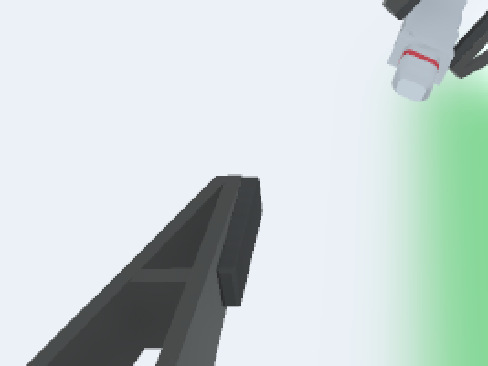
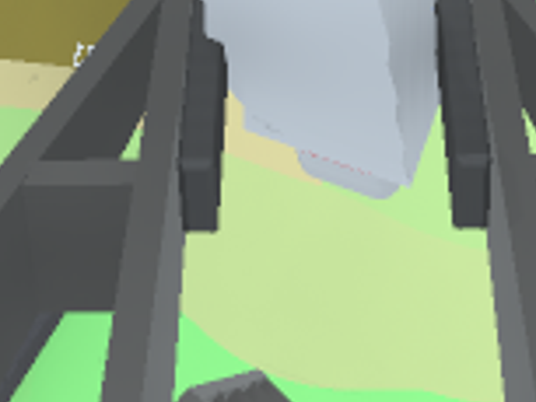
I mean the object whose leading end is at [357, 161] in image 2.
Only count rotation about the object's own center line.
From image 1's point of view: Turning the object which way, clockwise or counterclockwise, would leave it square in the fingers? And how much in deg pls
Clockwise, 21°
